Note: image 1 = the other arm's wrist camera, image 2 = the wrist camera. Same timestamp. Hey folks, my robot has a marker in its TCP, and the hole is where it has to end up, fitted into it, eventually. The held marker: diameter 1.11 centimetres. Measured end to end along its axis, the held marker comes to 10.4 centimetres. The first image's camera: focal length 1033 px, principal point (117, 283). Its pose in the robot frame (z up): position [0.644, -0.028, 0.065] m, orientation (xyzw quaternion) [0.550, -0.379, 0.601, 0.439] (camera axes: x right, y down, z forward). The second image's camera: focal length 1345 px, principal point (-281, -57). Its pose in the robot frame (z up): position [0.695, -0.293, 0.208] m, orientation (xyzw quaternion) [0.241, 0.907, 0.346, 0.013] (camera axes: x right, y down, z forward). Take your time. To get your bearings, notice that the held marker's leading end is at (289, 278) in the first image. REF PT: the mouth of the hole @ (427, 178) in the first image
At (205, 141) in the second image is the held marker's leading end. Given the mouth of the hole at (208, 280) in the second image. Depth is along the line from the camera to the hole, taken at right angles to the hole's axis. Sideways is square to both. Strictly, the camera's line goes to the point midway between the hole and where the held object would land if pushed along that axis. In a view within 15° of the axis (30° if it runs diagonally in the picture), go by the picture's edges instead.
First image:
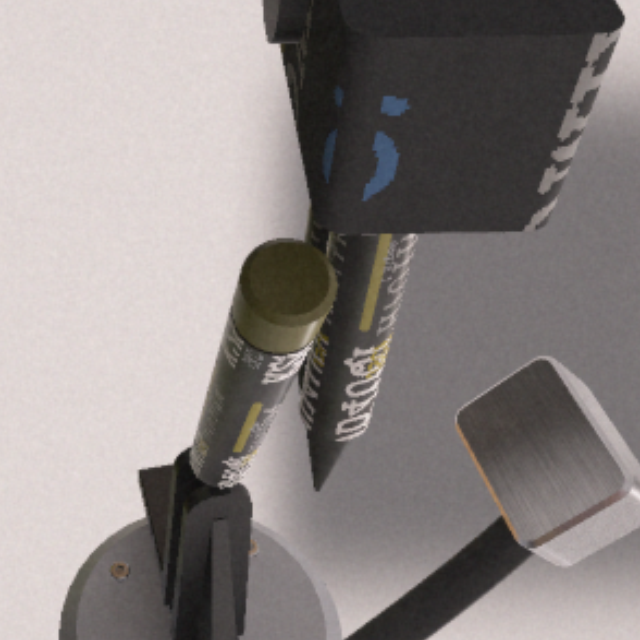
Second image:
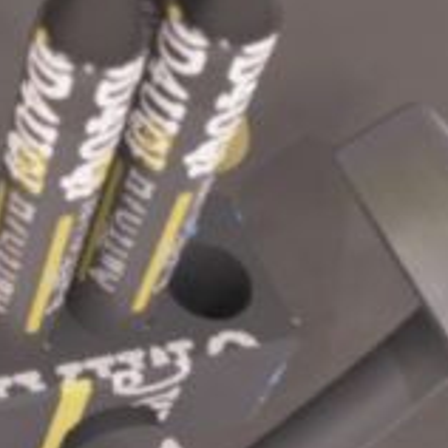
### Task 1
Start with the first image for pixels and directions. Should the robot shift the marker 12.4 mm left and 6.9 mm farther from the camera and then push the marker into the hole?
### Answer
Not yet. That move goes the wrong way. Swing the marker's back end 7.0° right and 18.8° closer to the camera, pivoting on its leading end. Shift the marker 12.4 mm right and 6.9 mm farther from the camera. Then guide it straight in.
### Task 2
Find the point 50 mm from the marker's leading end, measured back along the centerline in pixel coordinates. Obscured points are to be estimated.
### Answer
(239, 407)
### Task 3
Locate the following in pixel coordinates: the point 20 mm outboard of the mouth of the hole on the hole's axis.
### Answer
(394, 305)
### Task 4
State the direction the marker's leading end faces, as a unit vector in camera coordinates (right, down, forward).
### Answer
[0.01, -0.40, -0.92]
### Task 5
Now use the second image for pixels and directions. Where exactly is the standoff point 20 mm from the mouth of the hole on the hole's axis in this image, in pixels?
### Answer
(248, 198)
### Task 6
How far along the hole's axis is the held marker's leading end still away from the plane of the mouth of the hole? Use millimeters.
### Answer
11.7 mm
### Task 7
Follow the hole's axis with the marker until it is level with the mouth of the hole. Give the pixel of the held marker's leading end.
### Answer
(185, 189)
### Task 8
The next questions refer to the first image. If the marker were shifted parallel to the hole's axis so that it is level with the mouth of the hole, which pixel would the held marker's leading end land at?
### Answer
(300, 200)
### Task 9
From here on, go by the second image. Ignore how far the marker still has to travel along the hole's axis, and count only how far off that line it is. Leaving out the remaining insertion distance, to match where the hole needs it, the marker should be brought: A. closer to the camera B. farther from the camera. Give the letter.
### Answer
A
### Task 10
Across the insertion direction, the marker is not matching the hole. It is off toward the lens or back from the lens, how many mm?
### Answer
Back from the lens, 12.1 mm.
